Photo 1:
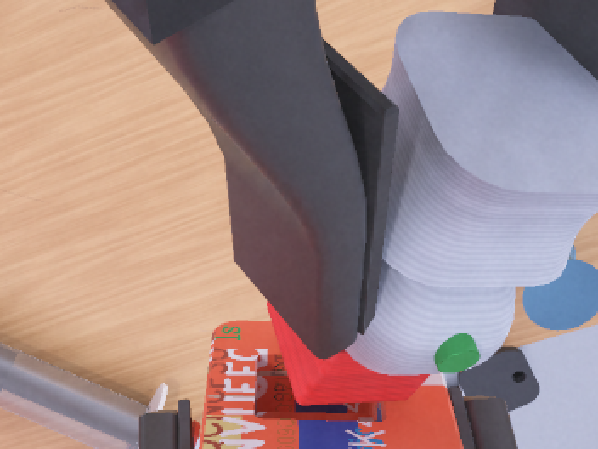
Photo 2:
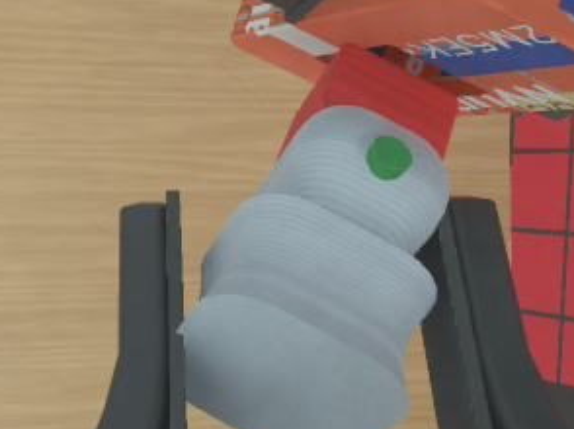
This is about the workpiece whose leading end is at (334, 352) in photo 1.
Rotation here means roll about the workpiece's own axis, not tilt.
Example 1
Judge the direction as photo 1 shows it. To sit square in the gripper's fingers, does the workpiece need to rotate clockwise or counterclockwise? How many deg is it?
counterclockwise, 22 deg
